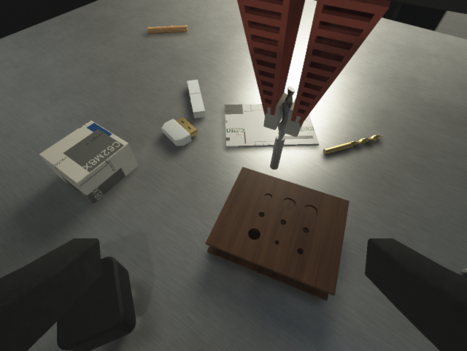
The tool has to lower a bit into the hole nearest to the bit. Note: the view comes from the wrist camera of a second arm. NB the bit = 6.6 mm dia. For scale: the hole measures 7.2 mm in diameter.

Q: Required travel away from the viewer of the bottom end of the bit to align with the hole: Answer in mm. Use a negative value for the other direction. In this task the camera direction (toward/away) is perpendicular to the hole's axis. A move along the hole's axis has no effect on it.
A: -4.1

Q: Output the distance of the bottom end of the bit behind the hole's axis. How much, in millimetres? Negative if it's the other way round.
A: 4.1

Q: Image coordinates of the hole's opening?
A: [268, 196]

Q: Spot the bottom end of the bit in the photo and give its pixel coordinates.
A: [273, 167]

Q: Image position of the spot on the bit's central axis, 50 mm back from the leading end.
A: [284, 117]

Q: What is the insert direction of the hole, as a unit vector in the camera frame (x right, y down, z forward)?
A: [-0.01, 0.59, 0.81]

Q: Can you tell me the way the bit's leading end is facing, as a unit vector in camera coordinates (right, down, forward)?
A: [-0.01, 0.59, 0.81]

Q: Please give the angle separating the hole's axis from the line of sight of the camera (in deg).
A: 33 degrees

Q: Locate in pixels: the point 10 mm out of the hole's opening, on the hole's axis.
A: [269, 190]

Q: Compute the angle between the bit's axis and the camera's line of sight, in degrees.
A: 39 degrees

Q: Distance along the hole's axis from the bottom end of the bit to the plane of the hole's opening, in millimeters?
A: 37.9 mm

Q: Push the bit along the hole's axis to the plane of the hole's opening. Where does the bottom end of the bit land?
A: [268, 192]

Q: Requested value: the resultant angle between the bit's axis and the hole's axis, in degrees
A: 0 degrees

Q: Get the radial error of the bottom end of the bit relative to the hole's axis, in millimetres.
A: 4.2 mm
